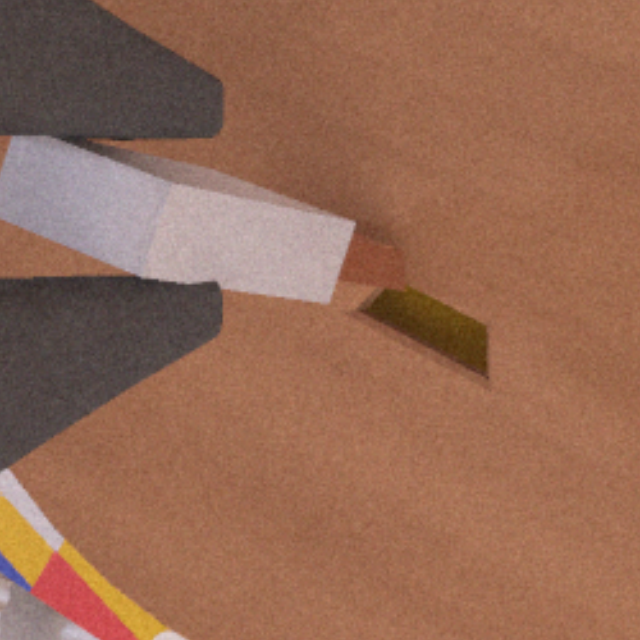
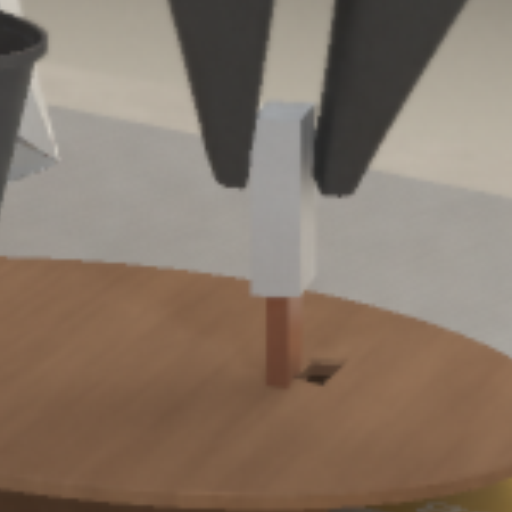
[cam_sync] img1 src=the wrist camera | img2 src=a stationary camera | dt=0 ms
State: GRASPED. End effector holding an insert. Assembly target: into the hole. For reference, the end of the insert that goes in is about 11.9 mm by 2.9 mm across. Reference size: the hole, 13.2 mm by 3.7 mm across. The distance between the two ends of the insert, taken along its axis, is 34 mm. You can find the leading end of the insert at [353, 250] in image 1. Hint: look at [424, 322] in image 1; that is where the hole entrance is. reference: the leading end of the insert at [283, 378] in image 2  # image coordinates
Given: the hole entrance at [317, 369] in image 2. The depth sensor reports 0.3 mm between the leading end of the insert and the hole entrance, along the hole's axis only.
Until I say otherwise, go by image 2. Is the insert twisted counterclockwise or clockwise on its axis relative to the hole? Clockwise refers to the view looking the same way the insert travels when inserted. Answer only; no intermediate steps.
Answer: Counterclockwise

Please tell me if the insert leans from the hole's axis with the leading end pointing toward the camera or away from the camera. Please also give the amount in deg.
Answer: Toward, 1 degree

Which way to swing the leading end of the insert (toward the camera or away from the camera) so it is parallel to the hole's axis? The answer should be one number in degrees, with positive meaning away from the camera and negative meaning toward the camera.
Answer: +1

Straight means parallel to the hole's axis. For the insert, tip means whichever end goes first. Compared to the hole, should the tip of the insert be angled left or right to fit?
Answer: Left.

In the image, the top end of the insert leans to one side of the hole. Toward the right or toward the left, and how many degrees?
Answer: Toward the left, 6°

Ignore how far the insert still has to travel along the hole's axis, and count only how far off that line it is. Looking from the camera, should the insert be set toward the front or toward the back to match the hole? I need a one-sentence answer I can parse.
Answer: It should be set toward the back.

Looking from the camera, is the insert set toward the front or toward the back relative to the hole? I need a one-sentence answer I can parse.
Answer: It is set toward the front.

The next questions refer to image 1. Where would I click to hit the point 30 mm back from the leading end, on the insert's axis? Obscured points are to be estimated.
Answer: [116, 205]

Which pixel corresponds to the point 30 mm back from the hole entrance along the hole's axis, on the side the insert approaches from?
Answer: [178, 333]

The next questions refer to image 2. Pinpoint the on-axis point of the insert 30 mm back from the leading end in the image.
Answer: [283, 142]

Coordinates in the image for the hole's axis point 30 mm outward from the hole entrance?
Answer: [341, 139]

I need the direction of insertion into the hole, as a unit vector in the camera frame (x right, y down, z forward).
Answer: [-0.09, 0.97, 0.22]

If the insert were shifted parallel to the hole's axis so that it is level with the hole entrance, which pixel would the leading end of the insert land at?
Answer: [282, 380]

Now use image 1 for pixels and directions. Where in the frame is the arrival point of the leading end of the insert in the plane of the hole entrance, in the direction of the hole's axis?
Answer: [355, 251]

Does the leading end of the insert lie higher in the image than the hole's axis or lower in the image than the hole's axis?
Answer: Higher

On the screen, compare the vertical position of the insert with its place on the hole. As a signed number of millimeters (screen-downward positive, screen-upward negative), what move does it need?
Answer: +6 mm
